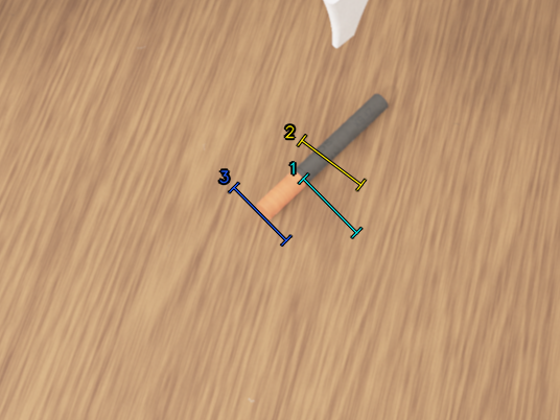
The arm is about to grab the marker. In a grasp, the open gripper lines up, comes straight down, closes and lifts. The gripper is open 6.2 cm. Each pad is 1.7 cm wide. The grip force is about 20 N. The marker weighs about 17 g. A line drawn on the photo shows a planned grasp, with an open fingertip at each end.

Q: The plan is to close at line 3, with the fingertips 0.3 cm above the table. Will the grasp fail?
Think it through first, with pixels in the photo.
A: Open fingertips: [233, 187] and [286, 240]
Way in: clear.
The fingers overlap it by 1.3 cm from their tips.
Width at the pads: 1.5 cm
Once gripped, the pads press on it head-on.
Weight: about 17 g
Center of mass: [323, 155], 6.8 cm horizontally from the middle of where it's gripped
The pads can hold that.
Answer: No
